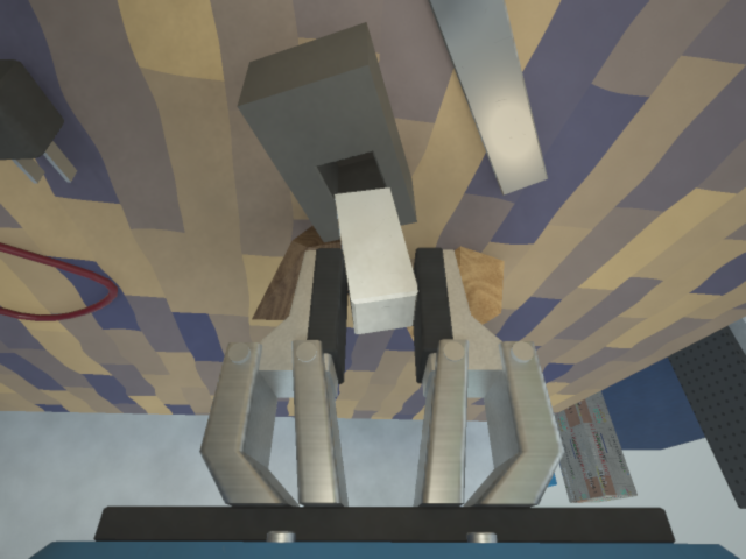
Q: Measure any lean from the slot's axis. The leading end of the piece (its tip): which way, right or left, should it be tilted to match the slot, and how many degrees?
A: Right, 7.5°
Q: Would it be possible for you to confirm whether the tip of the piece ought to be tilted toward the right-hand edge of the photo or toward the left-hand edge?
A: It ought to be tilted toward the right-hand edge.
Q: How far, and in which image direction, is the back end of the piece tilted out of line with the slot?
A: 7.5° to the right
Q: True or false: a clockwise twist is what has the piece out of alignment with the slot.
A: True
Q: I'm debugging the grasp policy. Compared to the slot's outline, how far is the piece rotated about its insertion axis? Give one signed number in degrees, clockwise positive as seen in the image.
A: 15.9°
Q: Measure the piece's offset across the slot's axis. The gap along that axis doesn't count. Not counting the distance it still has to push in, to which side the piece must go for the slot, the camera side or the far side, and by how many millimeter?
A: To the far side, 2 mm.
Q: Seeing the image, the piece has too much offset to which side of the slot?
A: The right
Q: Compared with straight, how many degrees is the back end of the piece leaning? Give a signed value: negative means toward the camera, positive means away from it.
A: -2.8°
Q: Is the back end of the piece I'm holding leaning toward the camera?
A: Yes.
